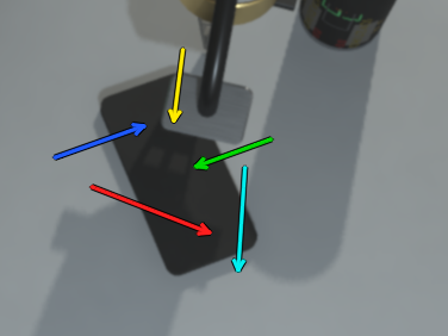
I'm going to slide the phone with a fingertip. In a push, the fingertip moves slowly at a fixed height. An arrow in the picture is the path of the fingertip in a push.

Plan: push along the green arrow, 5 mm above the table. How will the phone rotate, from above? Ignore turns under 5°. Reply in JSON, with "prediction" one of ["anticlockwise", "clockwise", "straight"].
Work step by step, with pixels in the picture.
The push goes from (271, 139) to (196, 166).
In the picture, it goes mostly left.
The center of mass is at (176, 171).
The push's line passes through the center of mass.
Pushing left, through the center of mass, slides it with almost no turn.
Answer: {"prediction": "straight"}
